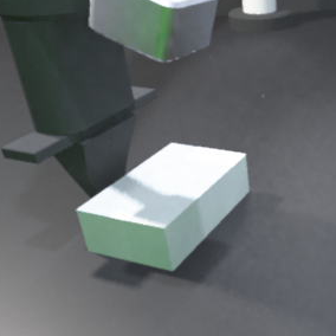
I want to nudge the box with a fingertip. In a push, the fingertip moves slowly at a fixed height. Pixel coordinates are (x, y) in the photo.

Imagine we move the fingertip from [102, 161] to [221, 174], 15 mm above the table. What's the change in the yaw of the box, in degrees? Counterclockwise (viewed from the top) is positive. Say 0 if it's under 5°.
-42
